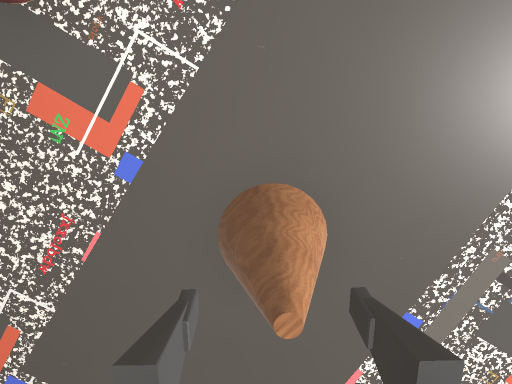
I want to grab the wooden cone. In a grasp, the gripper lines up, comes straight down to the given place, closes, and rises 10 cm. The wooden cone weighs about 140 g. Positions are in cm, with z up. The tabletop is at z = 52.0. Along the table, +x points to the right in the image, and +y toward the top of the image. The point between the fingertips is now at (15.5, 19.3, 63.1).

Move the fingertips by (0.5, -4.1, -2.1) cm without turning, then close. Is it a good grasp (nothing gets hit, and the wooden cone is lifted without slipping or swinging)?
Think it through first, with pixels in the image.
Open fingertips: (217, 351) and (342, 349)
Their height above the table: 9.0 cm
Way in: clear.
Between the pads: nothing. They close 1.0 cm to the side of it.
Answer: No
